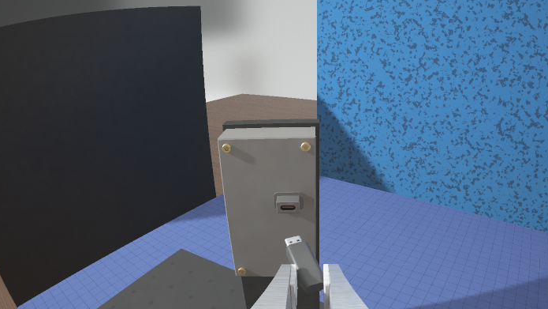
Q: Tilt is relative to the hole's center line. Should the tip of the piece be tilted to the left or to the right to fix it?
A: The tip should be tilted to the right.
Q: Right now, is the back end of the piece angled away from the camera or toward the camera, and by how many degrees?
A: Away from the camera, 10 degrees
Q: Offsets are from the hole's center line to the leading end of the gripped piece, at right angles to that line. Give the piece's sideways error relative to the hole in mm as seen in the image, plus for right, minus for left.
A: +4 mm
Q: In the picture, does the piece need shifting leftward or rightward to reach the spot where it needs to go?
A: It needs shifting leftward.
